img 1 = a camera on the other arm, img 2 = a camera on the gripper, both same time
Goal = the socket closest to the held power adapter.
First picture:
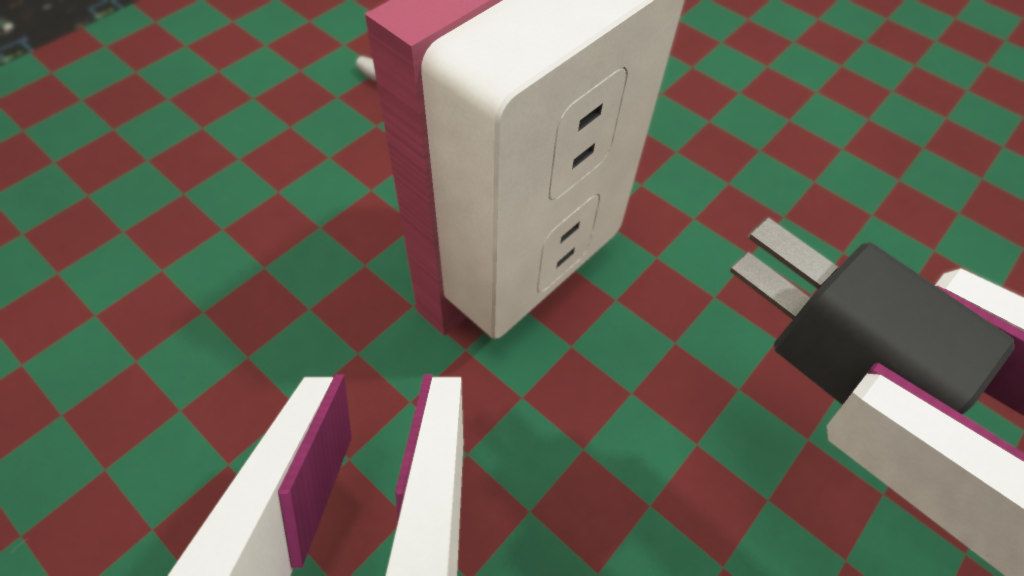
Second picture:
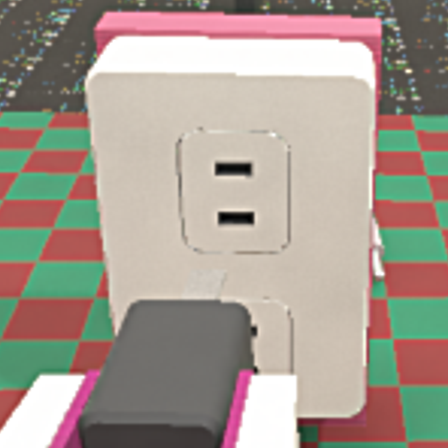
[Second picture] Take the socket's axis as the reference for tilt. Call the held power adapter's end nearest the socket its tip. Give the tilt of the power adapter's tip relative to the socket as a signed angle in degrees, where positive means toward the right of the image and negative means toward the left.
+3°

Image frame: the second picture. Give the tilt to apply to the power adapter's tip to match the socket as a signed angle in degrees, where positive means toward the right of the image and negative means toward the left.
-3°
